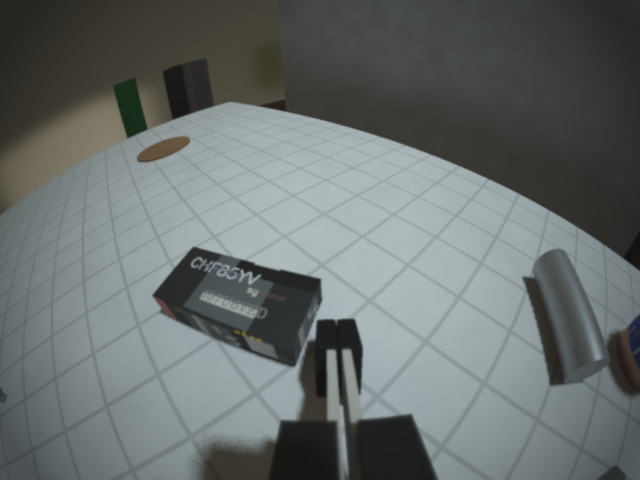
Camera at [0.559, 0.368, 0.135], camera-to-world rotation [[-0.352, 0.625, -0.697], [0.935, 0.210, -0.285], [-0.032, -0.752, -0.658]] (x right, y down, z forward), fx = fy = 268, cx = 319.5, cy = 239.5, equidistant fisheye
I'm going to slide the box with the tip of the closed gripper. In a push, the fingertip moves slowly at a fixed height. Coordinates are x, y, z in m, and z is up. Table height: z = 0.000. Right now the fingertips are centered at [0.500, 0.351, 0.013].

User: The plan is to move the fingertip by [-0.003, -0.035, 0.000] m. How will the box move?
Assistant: It slides along with almost no turn.
